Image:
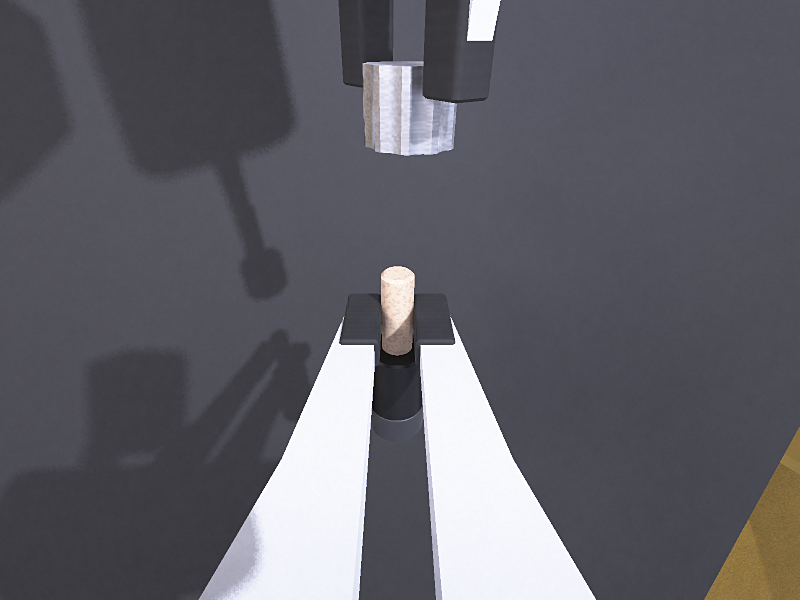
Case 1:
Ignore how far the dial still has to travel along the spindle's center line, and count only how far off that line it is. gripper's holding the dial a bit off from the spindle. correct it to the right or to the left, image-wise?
to the left
